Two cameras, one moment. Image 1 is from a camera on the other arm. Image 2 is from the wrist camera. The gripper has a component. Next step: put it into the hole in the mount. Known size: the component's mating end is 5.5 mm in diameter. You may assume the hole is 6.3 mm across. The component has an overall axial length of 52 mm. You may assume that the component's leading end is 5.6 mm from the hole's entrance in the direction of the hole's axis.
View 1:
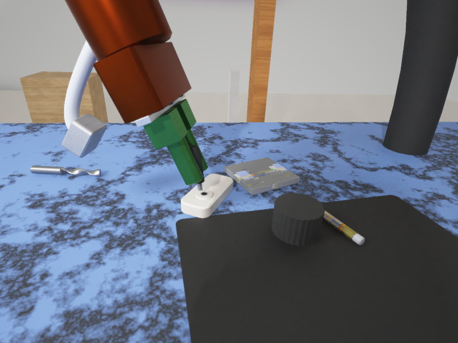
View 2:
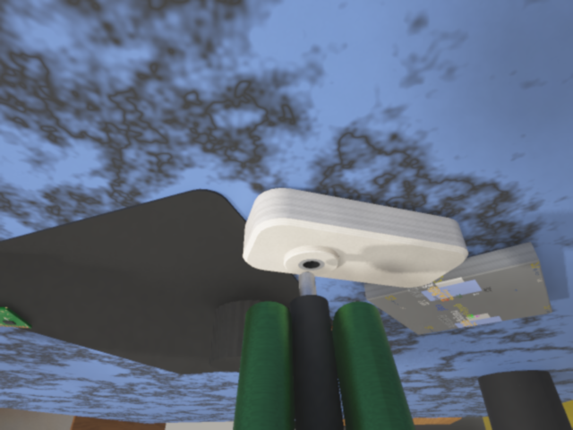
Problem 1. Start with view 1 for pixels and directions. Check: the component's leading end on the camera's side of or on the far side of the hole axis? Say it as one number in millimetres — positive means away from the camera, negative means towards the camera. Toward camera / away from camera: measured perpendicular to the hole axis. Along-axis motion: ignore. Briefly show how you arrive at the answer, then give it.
View 1: leading end at (200, 190), hole at (204, 193)
View 2: leading end at (306, 274), hole at (311, 264)
Let g be the gap along the axis, d the offset away from view 1's camera, and s the offset to the right in view 1
s ≈ -4.3 mm
In view 1 it looks 4.1 mm out along the axis: 0.86 g + 0.52 d = 4.1
In view 2 it looks -1.9 mm across the axis (right is positive): 0.99 d + 0.12 s = -1.9
Solving: g = 5.6 mm, d = -1.4 mm
So: -1.4
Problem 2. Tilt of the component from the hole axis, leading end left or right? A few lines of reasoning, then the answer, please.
Leading end at (200, 190)
50 mm back along its center line: (193, 148)
If it were straight, that would be at (200, 148)
The difference has a component of 6.3 px left
At about 0.97 px/mm, that's 6.3 / 0.97 = 6.5 mm
Its rear end leans asin(6.5 / 50) = 7° that way, so its leading end points right
So: right
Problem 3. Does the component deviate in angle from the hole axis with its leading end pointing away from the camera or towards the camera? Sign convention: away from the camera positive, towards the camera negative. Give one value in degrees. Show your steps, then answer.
If it were straight, the component would be seen about 60° from end-on
It's seen about 63° from end-on
Its rear end leans 63 - 60 = 3° away from the camera, so its leading end points towards the camera
So: -3
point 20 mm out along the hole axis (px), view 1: (204, 178)
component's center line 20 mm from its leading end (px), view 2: (311, 331)
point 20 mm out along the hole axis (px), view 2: (314, 320)
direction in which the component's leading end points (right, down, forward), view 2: [-0.03, -0.74, 0.67]
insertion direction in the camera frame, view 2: [0.00, -0.83, 0.56]
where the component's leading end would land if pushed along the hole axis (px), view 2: (305, 259)
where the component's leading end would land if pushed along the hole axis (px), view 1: (200, 194)
